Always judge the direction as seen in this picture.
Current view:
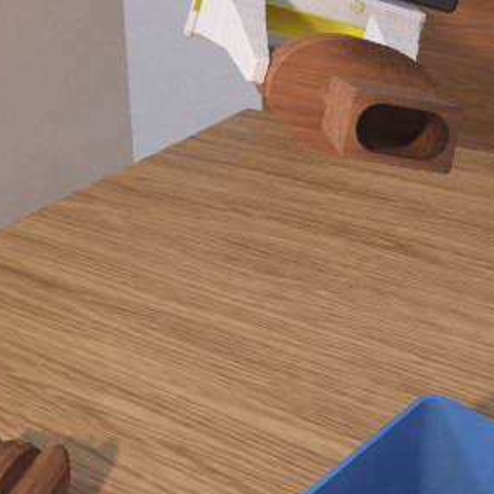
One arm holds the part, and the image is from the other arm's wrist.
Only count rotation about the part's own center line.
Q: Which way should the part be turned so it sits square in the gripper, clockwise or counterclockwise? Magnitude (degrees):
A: 5 degrees clockwise
